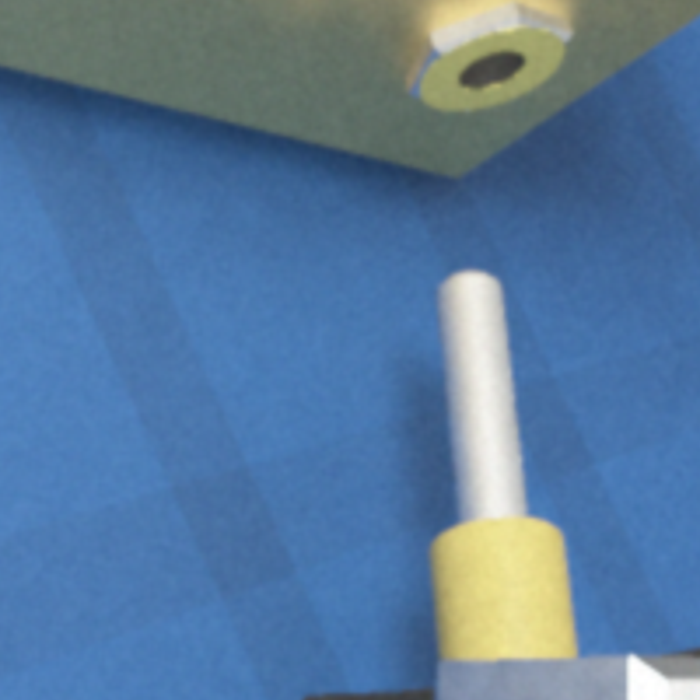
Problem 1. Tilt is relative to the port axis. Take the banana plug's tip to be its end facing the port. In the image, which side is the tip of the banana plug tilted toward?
Right
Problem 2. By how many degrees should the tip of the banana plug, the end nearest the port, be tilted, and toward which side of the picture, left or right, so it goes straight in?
8° to the left
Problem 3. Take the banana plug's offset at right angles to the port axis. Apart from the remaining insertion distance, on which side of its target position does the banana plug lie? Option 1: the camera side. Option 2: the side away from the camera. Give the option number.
2
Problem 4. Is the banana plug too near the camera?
No
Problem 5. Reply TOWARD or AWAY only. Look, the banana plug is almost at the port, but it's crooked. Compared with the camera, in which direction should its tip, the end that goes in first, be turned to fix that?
TOWARD
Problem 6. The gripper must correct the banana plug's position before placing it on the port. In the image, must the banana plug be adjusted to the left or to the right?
To the right
